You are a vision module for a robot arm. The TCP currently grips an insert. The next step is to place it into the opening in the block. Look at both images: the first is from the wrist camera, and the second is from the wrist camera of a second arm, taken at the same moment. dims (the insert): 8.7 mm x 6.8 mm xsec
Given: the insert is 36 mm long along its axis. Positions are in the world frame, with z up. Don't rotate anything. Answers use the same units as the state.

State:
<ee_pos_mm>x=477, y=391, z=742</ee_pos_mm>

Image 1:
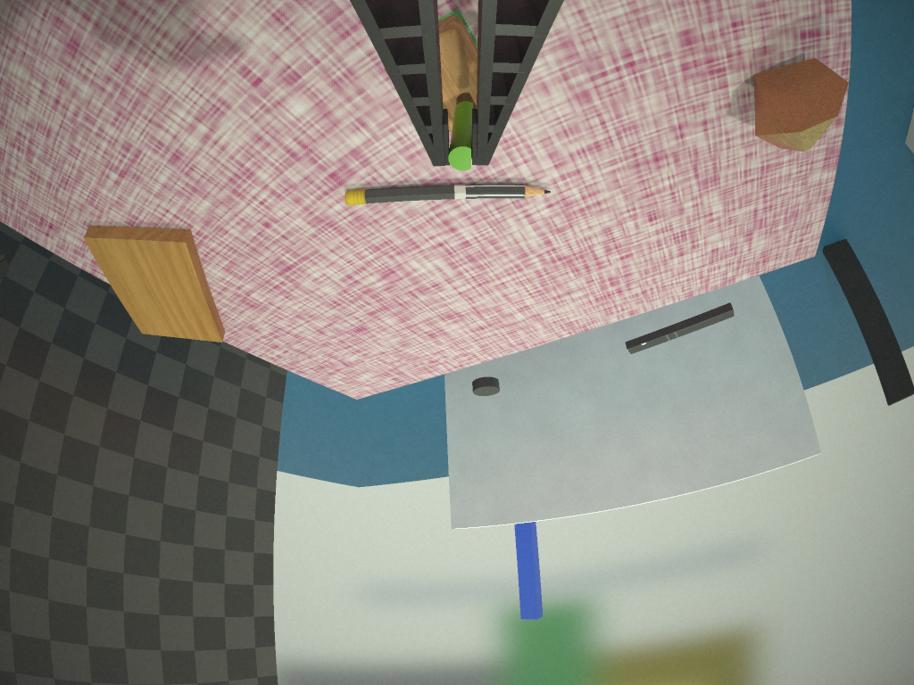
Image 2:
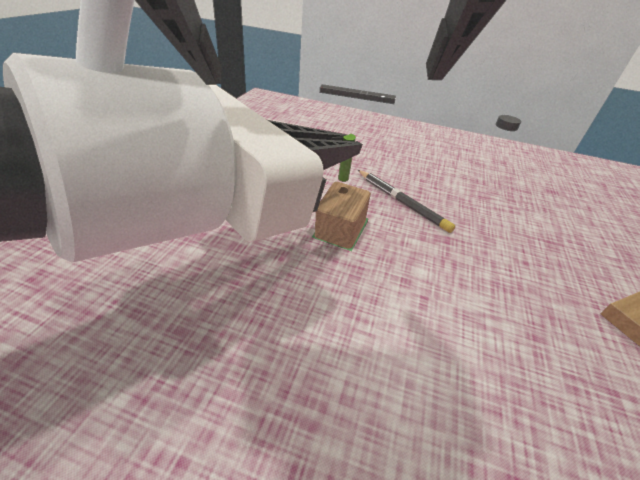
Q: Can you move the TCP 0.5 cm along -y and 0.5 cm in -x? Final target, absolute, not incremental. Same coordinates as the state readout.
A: x=472, y=386, z=742
